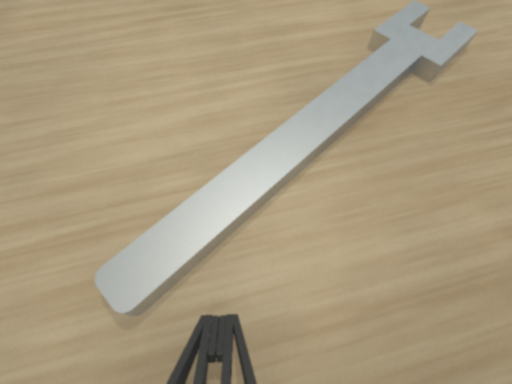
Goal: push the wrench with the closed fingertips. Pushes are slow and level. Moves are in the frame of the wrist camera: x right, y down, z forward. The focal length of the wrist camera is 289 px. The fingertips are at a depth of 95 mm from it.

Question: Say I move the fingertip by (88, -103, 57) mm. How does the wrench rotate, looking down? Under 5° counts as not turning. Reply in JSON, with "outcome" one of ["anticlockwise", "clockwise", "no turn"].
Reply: {"outcome": "no turn"}

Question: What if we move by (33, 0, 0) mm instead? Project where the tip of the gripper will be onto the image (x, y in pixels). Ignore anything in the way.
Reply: (320, 319)
